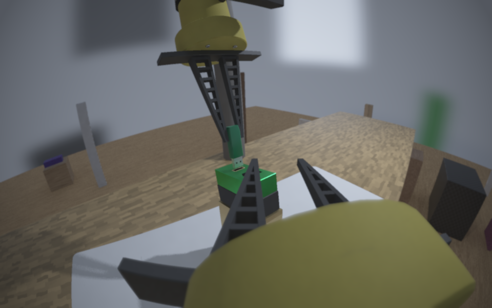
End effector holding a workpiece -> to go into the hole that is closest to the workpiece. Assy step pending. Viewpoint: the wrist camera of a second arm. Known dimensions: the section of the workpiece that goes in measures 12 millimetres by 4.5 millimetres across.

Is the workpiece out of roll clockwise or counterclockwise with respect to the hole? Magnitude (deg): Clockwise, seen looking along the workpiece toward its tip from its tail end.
Can't tell exactly from this view: somewhere between 37° clockwise and 8° counterclockwise. I'd look again from closer, or from another side.
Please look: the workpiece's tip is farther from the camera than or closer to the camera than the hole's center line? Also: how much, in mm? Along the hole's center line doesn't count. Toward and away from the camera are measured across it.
Unclear from this view: somewhere between 7.0 mm closer and 8.0 mm farther. A closer look or another angle would help.
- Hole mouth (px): (238, 169)
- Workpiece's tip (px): (238, 166)
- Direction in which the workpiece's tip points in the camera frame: [0.14, 0.95, 0.27]
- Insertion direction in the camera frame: [0.13, 0.95, 0.27]
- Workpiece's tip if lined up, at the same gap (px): (238, 166)
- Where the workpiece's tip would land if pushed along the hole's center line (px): (238, 169)
